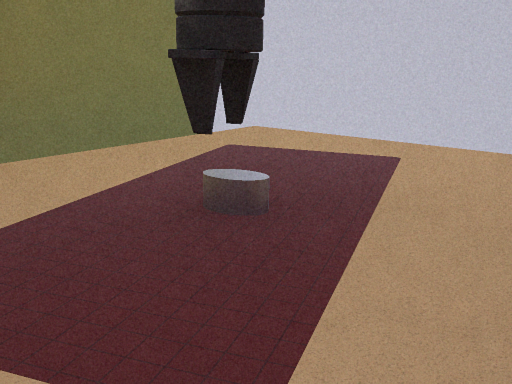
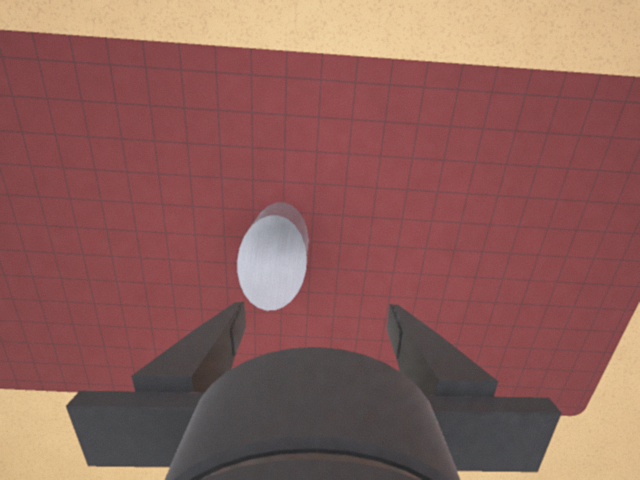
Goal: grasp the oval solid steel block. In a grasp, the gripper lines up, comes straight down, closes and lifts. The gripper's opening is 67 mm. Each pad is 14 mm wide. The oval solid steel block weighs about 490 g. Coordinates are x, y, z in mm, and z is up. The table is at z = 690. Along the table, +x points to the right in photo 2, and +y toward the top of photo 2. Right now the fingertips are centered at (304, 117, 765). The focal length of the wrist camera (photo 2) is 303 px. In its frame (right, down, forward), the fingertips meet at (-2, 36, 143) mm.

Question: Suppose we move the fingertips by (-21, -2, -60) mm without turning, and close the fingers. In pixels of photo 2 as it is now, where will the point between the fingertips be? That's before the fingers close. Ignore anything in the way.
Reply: (285, 265)

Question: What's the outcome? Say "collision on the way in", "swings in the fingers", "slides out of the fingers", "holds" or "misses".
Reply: holds
